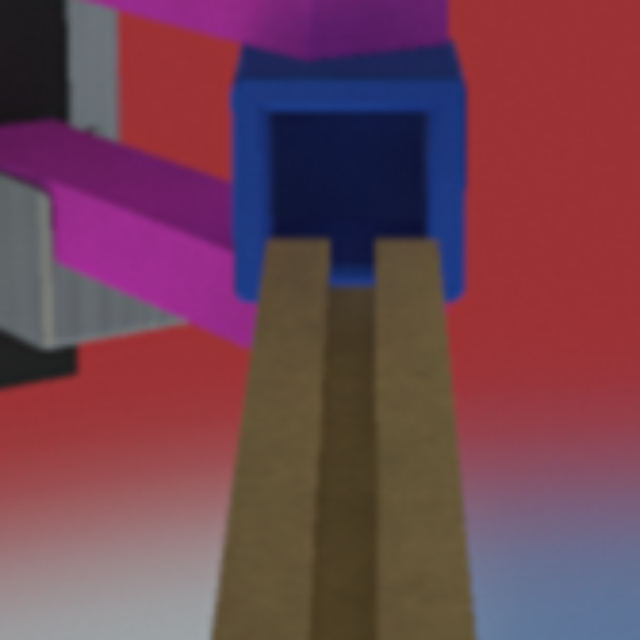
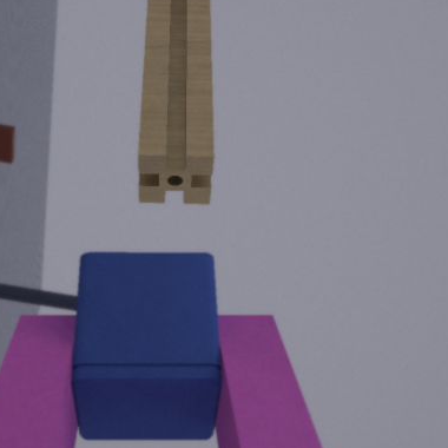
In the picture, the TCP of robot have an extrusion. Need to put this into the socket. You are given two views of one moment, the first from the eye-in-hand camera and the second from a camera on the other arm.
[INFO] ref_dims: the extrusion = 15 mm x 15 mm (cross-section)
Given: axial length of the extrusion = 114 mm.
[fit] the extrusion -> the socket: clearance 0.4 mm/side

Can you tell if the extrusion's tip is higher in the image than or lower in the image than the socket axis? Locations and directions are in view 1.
Lower
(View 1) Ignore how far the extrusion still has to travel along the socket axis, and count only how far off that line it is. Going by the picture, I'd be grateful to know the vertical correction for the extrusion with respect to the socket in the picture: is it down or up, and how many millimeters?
Up, 5.7 mm
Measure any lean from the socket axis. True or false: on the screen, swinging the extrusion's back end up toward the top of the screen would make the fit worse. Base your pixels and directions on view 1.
False
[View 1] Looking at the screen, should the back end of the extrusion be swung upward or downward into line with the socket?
upward
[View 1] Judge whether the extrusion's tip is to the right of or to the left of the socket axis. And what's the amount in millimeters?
Right, 0.1 mm
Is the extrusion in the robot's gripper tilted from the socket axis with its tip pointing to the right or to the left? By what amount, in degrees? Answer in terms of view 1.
Right, 1 deg
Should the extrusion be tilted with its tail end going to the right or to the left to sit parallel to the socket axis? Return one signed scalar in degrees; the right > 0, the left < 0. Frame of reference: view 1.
1
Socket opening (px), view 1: (349, 191)
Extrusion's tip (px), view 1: (352, 321)
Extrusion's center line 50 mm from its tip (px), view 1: (347, 550)
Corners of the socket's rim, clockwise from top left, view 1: (267, 112), (430, 112), (429, 269), (269, 269)
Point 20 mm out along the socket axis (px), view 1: (350, 242)
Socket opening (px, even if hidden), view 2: (146, 287)
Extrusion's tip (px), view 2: (175, 180)
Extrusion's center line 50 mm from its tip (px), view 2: (178, 25)
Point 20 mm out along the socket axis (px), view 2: (147, 202)
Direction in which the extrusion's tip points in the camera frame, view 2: [-0.03, 0.77, -0.64]
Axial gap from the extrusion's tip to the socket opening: 25.8 mm
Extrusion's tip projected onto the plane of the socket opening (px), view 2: (178, 288)
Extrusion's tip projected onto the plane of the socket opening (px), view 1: (351, 247)
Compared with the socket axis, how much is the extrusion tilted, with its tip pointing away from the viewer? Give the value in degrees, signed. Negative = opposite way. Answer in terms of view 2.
1
